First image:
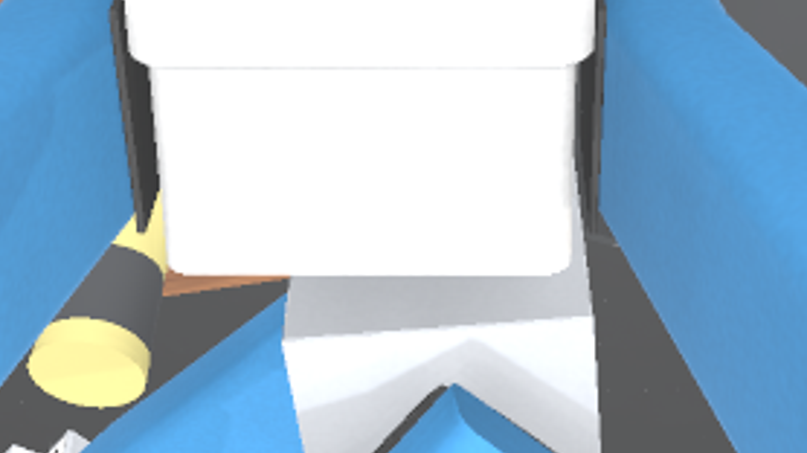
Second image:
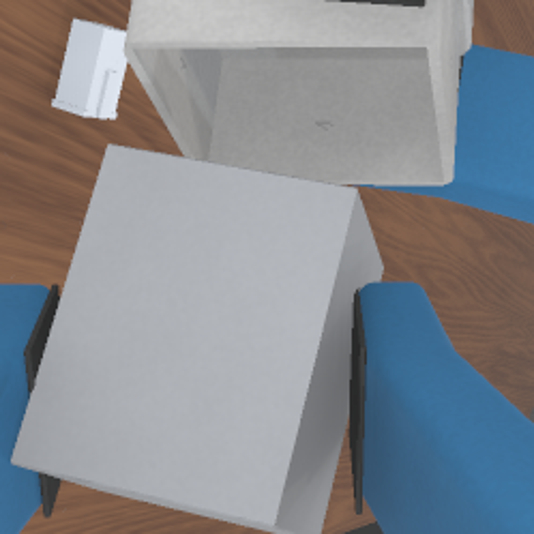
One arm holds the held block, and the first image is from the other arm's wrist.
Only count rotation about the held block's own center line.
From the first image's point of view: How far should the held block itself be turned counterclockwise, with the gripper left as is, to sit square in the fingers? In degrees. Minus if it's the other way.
10
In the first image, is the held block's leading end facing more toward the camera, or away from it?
toward
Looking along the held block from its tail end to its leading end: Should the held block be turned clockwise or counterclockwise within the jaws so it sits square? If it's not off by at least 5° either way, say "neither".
clockwise
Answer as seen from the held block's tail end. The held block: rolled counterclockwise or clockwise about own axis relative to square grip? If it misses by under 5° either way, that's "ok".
counterclockwise
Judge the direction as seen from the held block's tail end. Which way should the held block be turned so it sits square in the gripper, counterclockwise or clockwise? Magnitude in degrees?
clockwise, 10°
